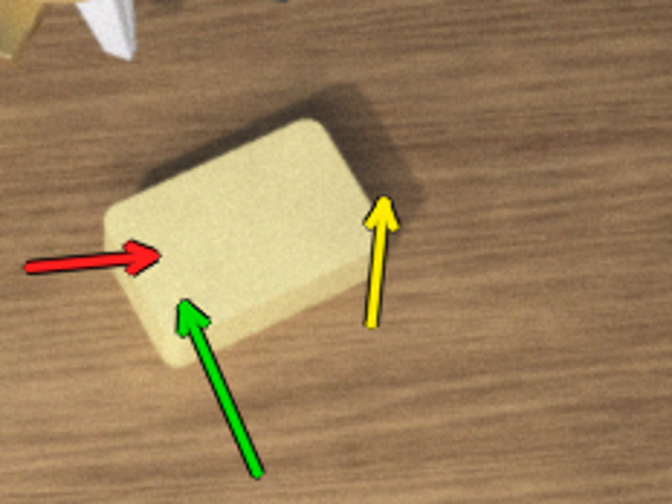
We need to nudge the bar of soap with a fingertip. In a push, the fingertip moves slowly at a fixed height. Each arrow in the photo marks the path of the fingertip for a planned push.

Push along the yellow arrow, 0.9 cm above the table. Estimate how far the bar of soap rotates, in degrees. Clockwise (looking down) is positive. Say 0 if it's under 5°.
-25

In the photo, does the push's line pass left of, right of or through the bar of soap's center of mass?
Right of it

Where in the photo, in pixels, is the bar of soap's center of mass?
(242, 242)
